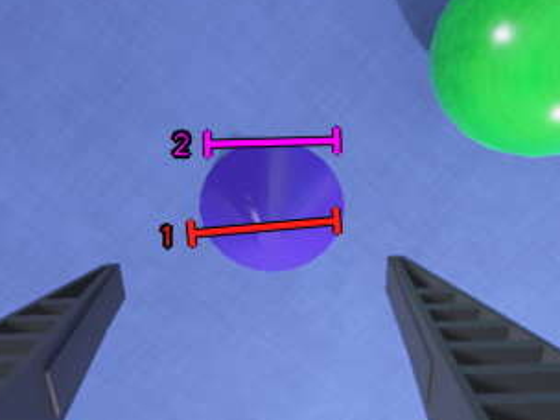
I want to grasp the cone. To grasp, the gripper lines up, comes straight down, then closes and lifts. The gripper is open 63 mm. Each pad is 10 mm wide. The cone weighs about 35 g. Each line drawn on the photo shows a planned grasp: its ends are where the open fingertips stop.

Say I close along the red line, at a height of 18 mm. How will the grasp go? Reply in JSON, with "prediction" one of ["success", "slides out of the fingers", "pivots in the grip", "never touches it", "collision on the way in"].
{"prediction": "slides out of the fingers"}
